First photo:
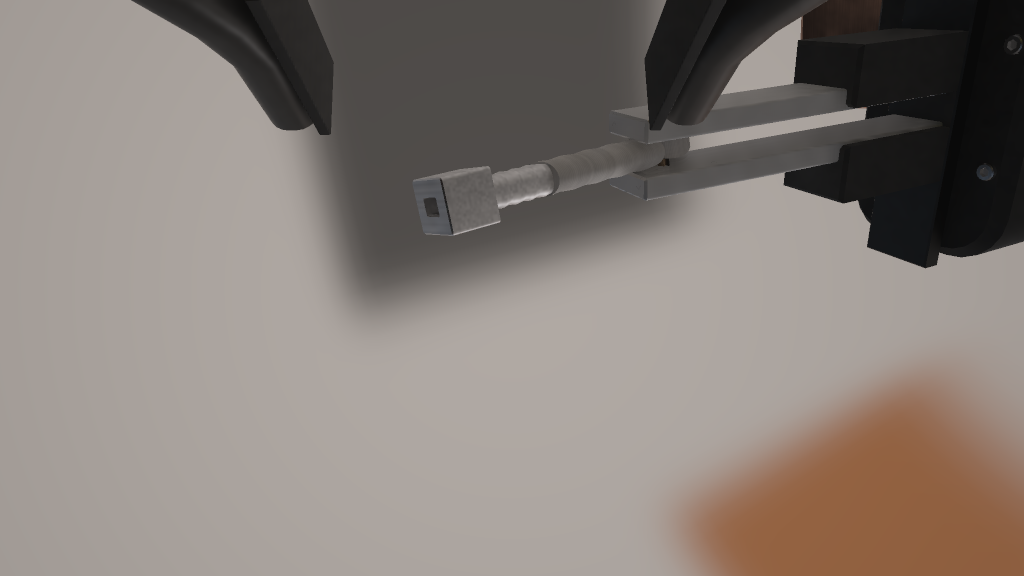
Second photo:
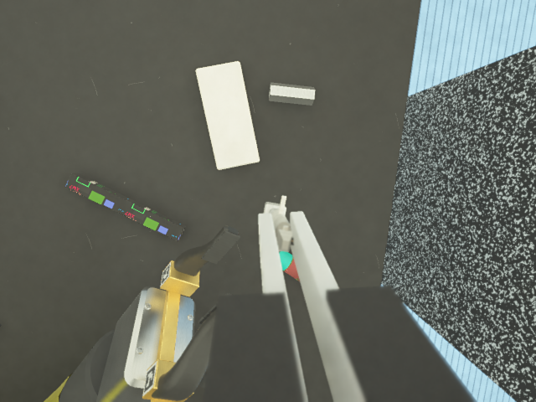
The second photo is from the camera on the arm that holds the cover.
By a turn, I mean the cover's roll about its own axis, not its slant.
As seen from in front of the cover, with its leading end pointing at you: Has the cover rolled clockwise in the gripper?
No

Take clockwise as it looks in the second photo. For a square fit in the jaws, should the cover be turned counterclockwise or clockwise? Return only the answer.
Counterclockwise

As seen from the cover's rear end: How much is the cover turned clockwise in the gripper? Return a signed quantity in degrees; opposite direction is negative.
13
